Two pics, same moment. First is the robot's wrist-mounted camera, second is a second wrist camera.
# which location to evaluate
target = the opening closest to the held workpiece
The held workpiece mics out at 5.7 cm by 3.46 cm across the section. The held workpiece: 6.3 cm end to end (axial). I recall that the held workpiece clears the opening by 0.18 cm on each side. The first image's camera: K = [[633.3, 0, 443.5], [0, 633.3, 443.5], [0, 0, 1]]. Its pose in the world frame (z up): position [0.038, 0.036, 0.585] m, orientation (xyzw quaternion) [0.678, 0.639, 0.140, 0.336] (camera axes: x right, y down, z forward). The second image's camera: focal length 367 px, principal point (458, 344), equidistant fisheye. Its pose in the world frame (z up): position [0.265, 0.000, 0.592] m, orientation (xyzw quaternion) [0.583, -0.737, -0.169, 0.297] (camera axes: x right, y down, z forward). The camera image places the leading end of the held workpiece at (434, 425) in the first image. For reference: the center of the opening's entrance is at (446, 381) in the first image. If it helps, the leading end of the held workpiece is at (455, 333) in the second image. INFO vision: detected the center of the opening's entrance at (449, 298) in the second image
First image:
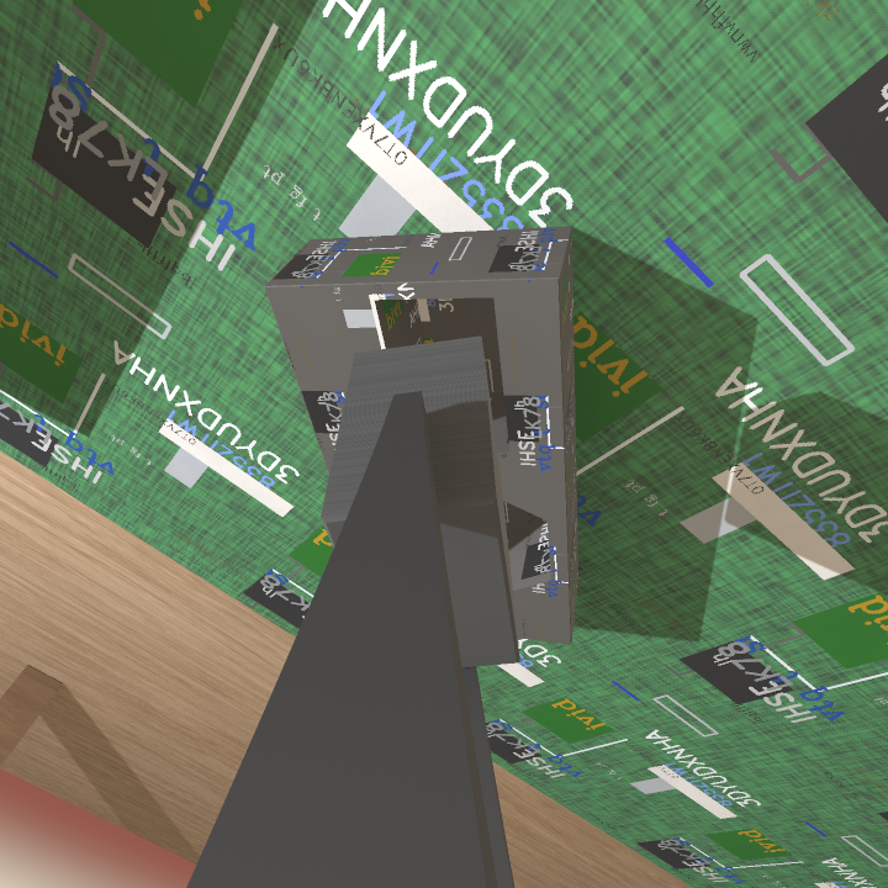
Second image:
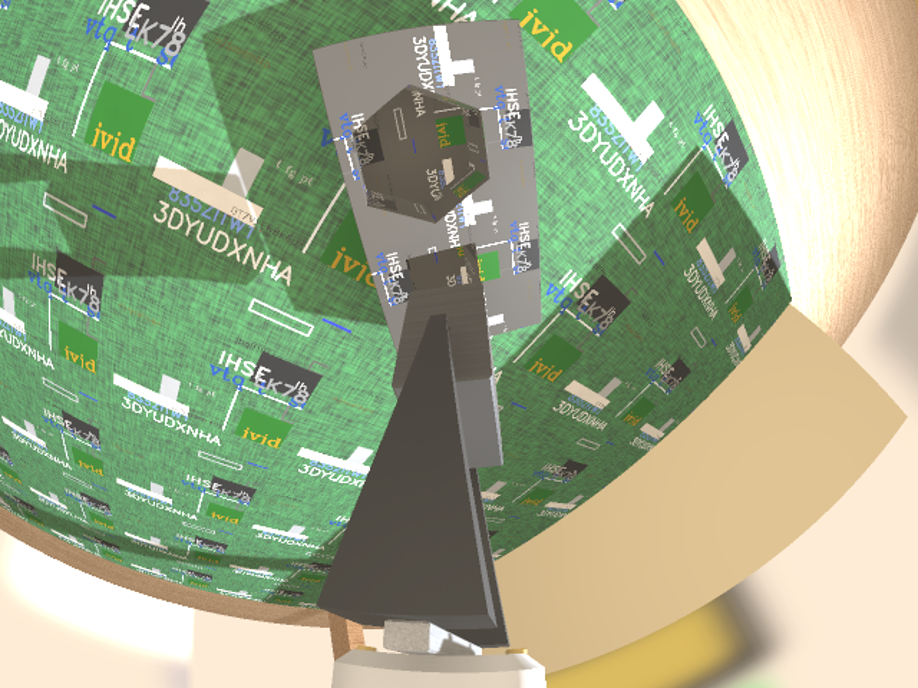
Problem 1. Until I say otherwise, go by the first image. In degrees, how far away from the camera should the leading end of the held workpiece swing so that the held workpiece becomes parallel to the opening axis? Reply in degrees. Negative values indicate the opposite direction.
-6
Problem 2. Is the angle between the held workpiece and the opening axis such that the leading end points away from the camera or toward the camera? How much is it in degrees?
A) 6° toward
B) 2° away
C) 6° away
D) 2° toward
C
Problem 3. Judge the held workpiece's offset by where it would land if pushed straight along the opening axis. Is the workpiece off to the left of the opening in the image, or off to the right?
It's off to the right.
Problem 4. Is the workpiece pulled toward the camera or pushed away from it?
pulled
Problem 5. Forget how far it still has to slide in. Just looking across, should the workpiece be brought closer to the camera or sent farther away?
farther away
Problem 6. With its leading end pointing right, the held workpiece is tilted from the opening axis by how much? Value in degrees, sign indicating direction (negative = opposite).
-13
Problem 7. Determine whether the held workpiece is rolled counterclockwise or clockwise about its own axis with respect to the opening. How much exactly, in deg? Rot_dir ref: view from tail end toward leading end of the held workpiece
Counterclockwise, 1°
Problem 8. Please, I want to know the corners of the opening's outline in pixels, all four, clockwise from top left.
(374, 300), (493, 297), (509, 452), (408, 448)
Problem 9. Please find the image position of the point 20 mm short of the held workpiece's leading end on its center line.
(434, 470)
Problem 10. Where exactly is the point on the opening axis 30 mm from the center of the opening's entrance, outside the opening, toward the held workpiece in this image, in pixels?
(422, 437)
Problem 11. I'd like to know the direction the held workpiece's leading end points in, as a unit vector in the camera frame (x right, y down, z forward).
[0.00, -0.63, 0.77]
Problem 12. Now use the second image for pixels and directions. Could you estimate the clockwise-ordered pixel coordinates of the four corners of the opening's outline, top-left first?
(405, 259), (475, 242), (486, 330), (427, 346)
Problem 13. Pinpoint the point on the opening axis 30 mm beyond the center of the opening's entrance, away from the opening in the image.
(462, 327)
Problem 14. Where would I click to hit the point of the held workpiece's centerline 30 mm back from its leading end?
(455, 373)
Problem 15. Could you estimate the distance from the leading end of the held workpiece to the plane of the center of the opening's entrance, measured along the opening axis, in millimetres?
28.5 mm
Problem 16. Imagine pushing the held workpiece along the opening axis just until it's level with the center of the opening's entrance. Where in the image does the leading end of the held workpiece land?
(444, 304)
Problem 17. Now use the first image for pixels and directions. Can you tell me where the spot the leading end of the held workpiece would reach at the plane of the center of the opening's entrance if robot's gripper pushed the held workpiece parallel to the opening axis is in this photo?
(456, 372)
